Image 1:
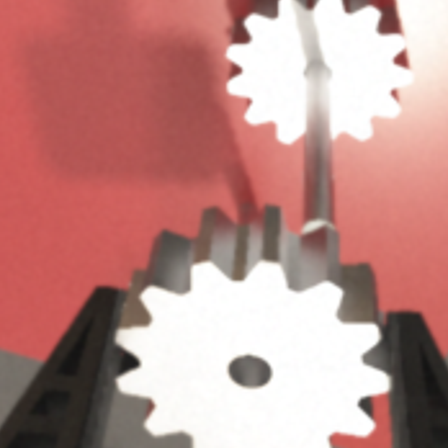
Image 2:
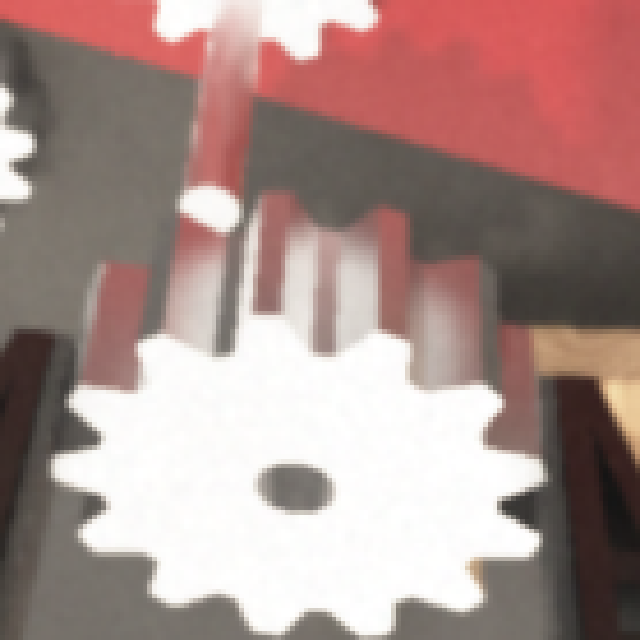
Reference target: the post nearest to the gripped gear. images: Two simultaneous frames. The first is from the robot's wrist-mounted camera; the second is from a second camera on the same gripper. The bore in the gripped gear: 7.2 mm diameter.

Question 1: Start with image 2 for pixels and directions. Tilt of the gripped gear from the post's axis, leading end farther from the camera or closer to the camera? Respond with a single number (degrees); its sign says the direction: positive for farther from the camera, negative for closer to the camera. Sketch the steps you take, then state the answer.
Leading end at [304, 358]
10 mm back along its center line: [297, 458]
If it were straight, that would be at [297, 452]
The difference has a component of 6.3 px farther from the camera
At about 8.35 px/mm, that's 6.3 / 8.35 = 0.8 mm
Its tail end leans asin(0.8 / 10) = 5° that way, so its leading end points closer to the camera
So: -5
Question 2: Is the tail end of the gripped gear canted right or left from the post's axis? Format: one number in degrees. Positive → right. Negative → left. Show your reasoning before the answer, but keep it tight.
Leading end at [304, 358]
10 mm back along its center line: [297, 458]
If it were straight, that would be at [297, 452]
The difference has a component of 0.7 px right
At about 11.87 px/mm, that's 0.7 / 11.87 = 0.1 mm
Its tail end leans asin(0.1 / 10) = 1° that way, so its leading end points left
So: +1
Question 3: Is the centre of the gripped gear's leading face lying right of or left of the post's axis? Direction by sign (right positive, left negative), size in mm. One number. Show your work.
Leading end at [304, 358], post at [209, 210]
Gap along the axis ≈ 17.6 mm
Pushed straight on, it lands at [313, 217]
Its miss has a component of 104.0 px right
Scale that way ≈ 10.06 px/mm
Offset = 104.0 / 10.06 = 10.3 mm
So: +10.3
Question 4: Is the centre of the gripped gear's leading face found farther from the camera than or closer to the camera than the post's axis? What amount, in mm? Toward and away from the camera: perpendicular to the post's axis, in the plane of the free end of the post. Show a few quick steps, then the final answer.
Image 2: leading end at [304, 358], post at [209, 210]
Image 1: leading end at [254, 308], post at [319, 233]
Let g be the gap along the axis, d the offset away from image 2's camera, and s the offset to the right in image 2
s ≈ 10.3 mm
In image 2 it looks 11.1 mm out along the axis: 0.69 g + 0.73 d - 0.03 s = 11.1
In image 1 it looks 11.8 mm out along the axis: 0.69 g - 0.72 d - 0.09 s = 11.8
Solving: g = 17.5 mm, d = -0.9 mm
So: closer, 0.9 mm
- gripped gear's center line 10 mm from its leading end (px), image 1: [251, 356]
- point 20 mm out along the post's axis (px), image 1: [319, 325]
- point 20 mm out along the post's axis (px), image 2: [186, 371]
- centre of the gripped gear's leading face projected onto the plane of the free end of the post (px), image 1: [260, 229]
